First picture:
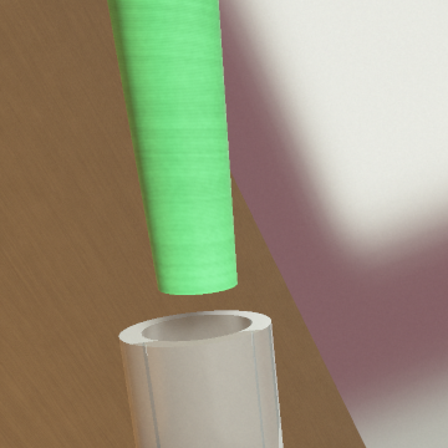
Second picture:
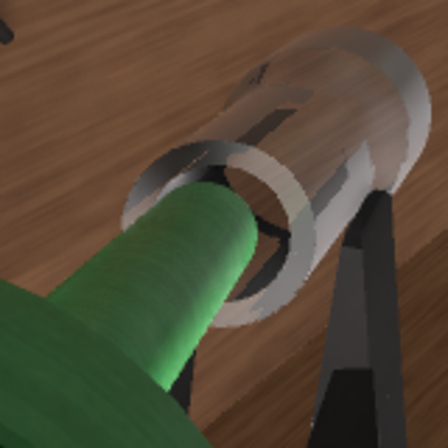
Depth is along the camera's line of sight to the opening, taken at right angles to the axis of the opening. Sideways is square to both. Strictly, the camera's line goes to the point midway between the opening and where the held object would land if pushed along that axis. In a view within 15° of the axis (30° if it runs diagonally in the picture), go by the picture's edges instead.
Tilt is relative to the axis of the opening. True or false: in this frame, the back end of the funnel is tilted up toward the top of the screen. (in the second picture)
False

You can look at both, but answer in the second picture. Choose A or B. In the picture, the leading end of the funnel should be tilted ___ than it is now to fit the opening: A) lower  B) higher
A

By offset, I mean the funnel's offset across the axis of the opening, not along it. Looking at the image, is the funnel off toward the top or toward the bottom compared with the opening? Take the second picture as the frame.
It's off toward the top of the image.

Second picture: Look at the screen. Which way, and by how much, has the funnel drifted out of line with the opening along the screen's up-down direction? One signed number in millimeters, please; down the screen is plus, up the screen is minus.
-1.8 mm

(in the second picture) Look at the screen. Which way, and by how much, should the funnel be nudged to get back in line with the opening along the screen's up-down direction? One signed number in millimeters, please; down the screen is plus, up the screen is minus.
+1.8 mm
